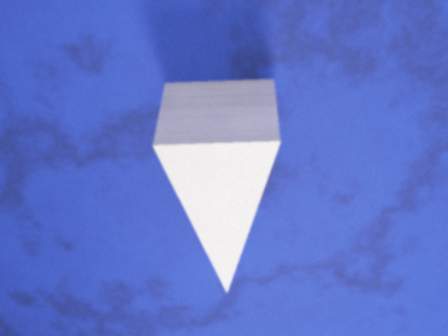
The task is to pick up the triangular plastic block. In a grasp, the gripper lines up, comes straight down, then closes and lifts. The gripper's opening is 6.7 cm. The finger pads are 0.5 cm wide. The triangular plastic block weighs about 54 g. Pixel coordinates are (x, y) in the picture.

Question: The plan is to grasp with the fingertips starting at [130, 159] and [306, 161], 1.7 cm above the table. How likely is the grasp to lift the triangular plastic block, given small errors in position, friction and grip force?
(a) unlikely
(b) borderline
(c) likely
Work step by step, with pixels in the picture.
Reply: Way in: clear.
The fingers overlap it by 2.7 cm from their tips.
Width at the pads: 2.7 cm
Once gripped, the pads press on it about 15° from head-on.
Weight: about 54 g
Center of mass: [221, 166], 0.1 cm horizontally from the middle of where it's gripped
The pads can hold that.
Answer: c
